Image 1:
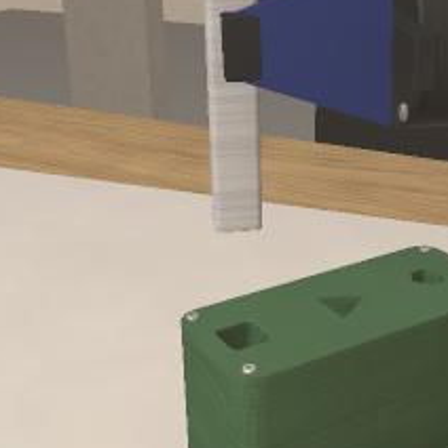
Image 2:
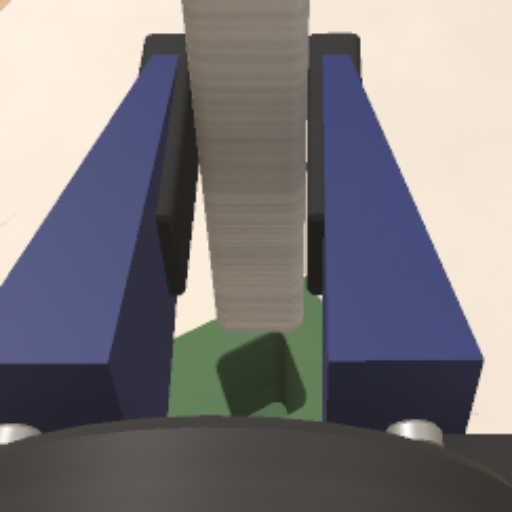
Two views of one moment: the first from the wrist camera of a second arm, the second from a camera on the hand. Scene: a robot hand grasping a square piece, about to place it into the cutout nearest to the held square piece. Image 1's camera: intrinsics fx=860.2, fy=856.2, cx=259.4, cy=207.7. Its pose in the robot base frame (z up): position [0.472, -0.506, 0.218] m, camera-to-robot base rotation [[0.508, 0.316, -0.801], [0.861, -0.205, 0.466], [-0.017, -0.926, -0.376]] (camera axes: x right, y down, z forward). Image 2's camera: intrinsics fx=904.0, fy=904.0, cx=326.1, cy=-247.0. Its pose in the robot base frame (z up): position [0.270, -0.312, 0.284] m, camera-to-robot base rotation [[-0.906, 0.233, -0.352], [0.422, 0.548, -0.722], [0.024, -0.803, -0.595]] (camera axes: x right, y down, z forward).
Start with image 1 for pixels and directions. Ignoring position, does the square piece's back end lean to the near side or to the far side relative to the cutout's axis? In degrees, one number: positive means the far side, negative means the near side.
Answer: 0.0
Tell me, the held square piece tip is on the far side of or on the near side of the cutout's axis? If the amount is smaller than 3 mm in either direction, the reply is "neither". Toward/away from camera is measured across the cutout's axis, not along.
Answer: neither
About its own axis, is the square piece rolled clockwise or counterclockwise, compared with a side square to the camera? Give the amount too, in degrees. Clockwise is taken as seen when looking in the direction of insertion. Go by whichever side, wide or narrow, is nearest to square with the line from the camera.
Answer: 4.2 degrees counterclockwise
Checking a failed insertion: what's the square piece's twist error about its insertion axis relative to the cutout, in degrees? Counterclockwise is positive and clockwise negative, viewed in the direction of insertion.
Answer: -24.3°
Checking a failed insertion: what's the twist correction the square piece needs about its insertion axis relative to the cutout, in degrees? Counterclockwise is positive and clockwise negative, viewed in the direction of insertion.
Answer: 24.3°
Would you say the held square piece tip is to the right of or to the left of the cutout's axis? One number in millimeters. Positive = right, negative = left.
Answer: -1.0
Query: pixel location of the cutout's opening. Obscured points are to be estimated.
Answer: x=243, y=334
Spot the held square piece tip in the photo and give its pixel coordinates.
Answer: x=237, y=222
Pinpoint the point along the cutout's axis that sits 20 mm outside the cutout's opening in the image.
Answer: x=242, y=282
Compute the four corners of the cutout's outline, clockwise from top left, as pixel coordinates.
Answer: x=213, y=330, x=251, y=319, x=274, y=338, x=234, y=351
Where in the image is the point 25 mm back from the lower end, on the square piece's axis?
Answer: x=235, y=149
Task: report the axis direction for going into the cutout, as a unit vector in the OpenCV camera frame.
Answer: [0.02, 0.93, 0.38]
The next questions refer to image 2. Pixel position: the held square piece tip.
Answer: x=261, y=285
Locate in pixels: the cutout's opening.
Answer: x=261, y=381
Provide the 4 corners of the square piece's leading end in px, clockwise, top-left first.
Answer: x=222, y=242, x=303, y=242, x=302, y=332, x=215, y=332
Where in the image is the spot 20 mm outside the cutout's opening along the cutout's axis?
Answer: x=259, y=341
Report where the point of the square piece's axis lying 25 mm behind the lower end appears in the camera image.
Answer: x=258, y=217
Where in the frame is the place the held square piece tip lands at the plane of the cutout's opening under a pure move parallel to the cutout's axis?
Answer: x=265, y=375
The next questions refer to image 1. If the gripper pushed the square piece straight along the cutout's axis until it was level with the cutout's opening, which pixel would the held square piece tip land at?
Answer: x=240, y=333
